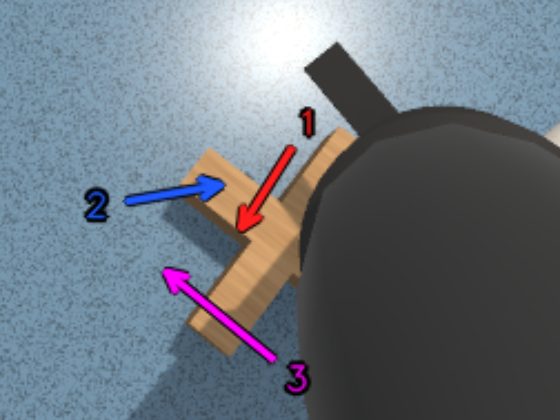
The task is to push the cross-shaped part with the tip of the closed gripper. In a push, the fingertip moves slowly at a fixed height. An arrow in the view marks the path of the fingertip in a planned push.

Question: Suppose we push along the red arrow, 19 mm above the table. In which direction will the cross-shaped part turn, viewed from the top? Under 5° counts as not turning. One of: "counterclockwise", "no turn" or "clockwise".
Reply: counterclockwise
